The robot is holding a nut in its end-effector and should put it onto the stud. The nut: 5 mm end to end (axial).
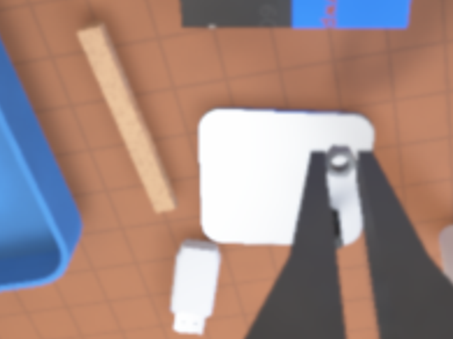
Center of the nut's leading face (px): [338, 156]
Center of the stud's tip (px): [335, 244]
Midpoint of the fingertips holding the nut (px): [339, 161]
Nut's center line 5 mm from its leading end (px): [339, 164]
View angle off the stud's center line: 40°
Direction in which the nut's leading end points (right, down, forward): [0.00, -0.52, 0.85]
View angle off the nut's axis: 32°
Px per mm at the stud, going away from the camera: 2.1
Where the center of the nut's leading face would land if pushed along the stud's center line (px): [338, 153]
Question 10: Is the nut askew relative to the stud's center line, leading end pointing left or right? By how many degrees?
Hard to tell from this view: somewhere between 3° left and 26° right. A closer look or another angle would help.
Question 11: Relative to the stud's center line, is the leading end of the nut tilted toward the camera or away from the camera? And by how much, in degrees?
Hard to tell from this view: probably between 21° toward and 8° away. I'd look again from closer, or from another side.
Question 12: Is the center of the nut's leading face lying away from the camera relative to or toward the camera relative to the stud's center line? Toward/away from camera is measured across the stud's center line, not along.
Toward
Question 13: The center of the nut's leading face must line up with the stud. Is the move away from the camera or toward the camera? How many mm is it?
Away, 39 mm
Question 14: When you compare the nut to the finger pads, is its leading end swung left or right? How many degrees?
Hard to tell from this view: probably between 6° left and 30° right. A closer look or another angle would help.
